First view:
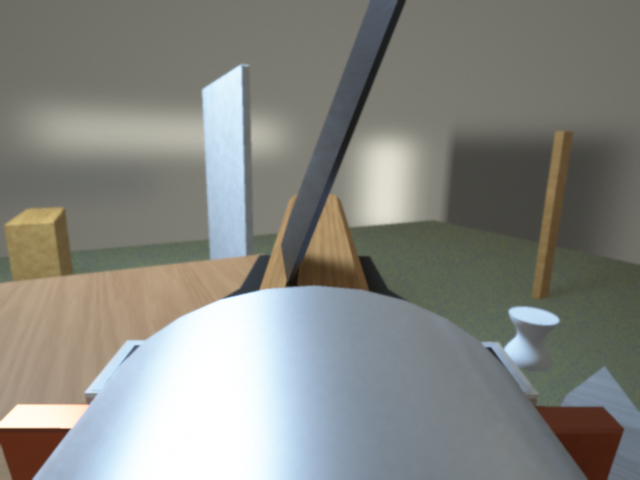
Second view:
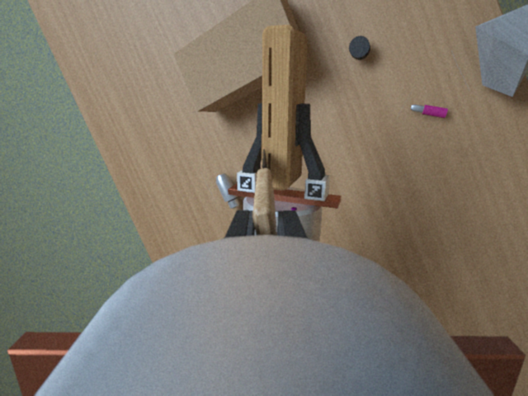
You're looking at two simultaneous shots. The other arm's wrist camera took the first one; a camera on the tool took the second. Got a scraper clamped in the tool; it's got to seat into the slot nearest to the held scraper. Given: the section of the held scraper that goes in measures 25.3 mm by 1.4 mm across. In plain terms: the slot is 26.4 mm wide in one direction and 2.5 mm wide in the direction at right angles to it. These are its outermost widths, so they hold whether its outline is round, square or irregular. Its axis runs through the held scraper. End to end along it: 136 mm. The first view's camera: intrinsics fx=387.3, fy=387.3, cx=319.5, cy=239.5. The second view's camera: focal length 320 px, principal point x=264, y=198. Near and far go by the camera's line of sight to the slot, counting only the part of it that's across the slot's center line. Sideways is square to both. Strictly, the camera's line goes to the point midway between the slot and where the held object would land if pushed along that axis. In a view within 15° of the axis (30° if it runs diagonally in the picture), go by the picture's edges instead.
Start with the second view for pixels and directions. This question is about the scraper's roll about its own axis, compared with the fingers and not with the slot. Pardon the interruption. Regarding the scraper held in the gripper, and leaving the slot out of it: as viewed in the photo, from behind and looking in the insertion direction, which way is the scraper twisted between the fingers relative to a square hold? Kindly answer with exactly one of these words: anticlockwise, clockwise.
anticlockwise
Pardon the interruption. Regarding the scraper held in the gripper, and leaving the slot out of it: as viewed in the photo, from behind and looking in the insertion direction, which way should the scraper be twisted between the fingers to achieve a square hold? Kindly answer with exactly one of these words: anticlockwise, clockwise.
clockwise
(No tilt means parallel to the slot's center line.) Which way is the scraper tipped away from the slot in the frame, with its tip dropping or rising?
rising
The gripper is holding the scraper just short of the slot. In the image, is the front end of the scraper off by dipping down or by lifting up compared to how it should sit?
up
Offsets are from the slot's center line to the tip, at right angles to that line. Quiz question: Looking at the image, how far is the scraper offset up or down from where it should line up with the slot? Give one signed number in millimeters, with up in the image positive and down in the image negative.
+5.3 mm
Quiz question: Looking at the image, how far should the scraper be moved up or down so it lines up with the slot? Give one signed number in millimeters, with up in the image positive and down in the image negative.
-5.3 mm
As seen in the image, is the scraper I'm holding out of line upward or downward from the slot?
upward
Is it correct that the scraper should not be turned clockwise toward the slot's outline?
No
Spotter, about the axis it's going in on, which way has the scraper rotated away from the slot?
Counterclockwise
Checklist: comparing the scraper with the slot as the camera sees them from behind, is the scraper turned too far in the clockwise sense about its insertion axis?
No
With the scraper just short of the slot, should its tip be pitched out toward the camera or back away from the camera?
Out toward the camera
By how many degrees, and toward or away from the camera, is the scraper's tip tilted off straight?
17 degrees, away from the camera.
